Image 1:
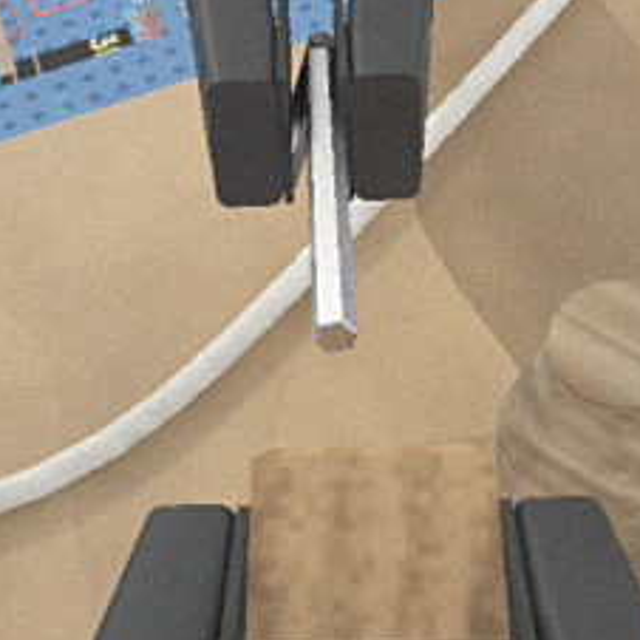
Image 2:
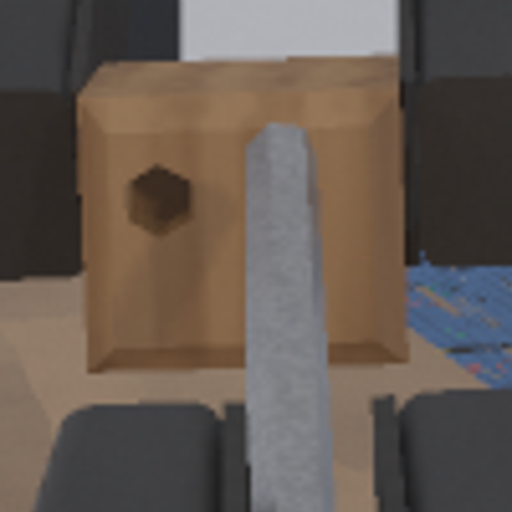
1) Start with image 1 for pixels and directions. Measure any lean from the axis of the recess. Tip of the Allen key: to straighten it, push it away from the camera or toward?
Away
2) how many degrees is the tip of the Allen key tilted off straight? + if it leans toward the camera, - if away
+18°
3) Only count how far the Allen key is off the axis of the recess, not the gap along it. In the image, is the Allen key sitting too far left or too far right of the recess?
Left
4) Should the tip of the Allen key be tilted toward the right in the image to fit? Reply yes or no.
no
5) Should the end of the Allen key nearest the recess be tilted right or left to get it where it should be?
left
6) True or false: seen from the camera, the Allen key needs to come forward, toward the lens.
False
